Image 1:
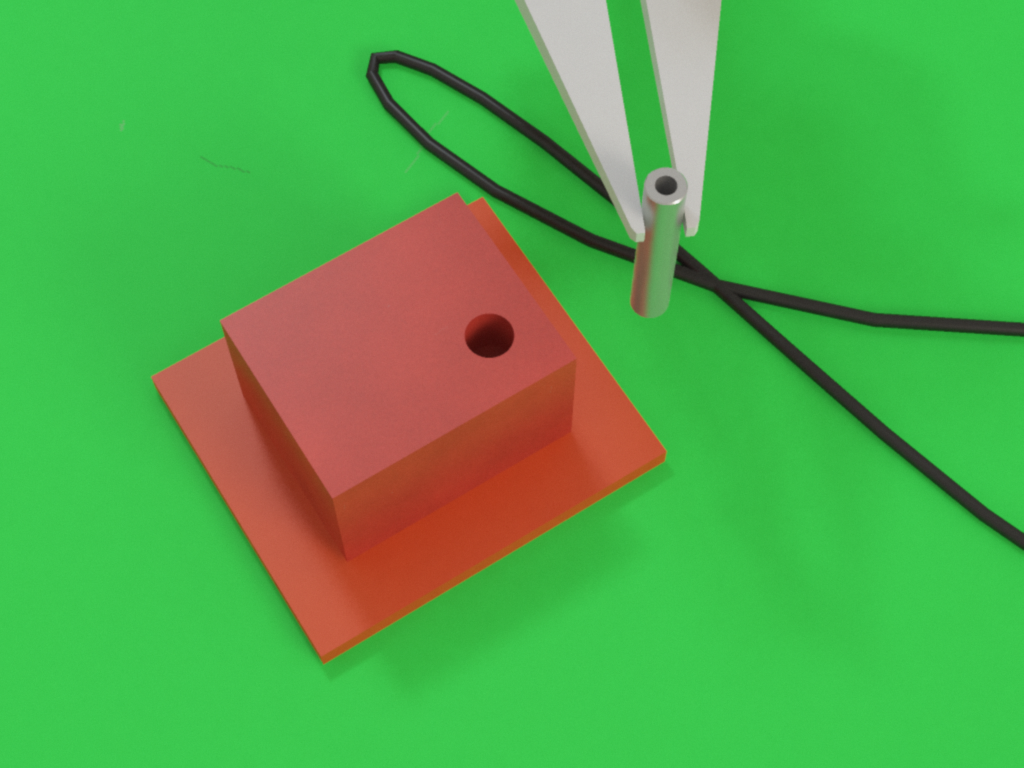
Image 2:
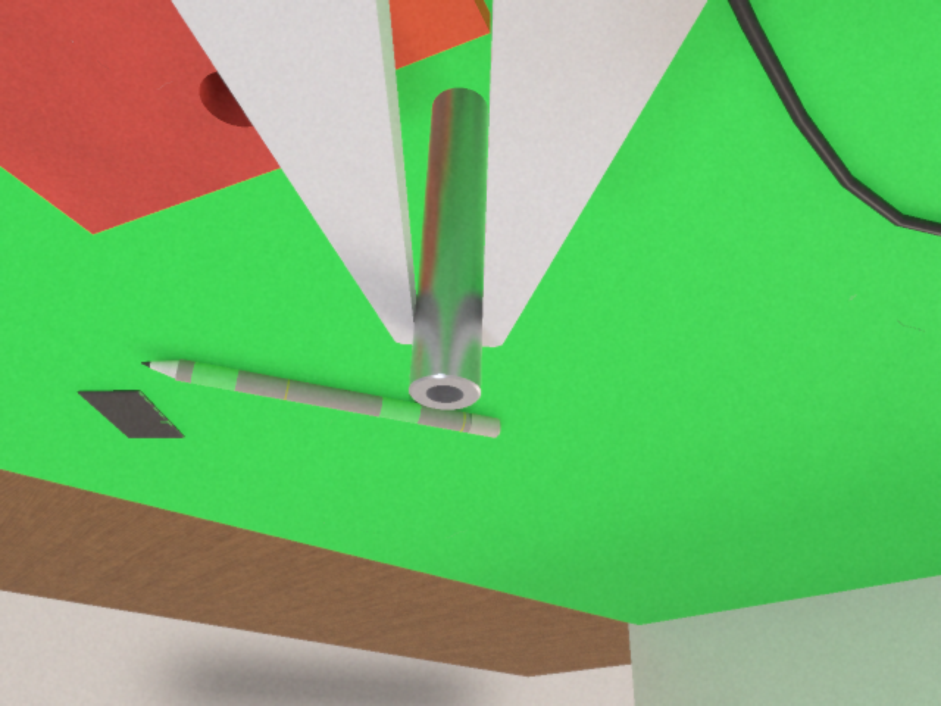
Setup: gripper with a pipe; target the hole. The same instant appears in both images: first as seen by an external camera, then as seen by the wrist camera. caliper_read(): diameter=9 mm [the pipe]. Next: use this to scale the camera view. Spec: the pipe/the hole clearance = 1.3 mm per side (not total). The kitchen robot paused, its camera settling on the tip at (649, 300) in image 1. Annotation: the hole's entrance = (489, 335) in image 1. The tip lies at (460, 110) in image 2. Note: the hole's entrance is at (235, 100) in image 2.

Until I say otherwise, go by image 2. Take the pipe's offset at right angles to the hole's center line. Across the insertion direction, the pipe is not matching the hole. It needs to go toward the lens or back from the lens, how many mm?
Back from the lens, 12 mm.
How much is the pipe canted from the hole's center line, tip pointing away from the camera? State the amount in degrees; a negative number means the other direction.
0.0
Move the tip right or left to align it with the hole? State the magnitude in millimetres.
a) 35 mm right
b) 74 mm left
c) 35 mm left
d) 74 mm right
c
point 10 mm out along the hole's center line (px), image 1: (489, 315)
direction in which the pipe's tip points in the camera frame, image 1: [0.00, 0.42, 0.91]
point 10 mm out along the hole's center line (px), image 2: (223, 143)
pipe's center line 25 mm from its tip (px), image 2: (453, 232)
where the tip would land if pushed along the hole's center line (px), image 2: (460, 93)
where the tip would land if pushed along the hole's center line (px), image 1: (648, 308)
